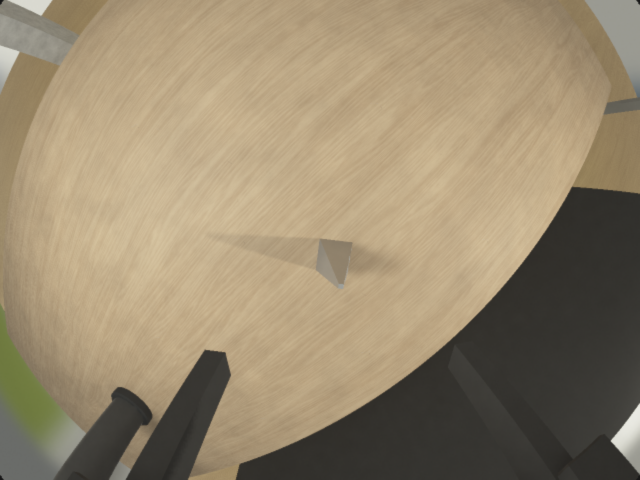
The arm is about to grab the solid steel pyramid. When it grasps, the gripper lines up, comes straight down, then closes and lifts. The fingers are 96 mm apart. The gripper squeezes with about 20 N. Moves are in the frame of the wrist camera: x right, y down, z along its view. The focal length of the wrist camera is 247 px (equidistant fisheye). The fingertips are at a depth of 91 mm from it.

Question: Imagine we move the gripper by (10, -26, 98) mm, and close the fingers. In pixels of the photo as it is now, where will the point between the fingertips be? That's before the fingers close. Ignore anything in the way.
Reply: (345, 272)

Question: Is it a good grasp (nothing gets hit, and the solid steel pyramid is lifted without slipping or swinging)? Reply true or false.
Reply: true

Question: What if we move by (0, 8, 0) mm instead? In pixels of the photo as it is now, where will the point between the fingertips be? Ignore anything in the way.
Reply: (343, 382)

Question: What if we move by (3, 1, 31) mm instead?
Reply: (344, 340)

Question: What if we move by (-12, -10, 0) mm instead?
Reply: (315, 344)

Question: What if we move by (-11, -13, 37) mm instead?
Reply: (317, 311)

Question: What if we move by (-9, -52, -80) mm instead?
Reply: (327, 214)

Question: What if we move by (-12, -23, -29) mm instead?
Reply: (313, 343)

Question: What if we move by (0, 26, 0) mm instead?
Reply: (341, 413)

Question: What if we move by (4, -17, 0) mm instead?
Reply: (356, 329)
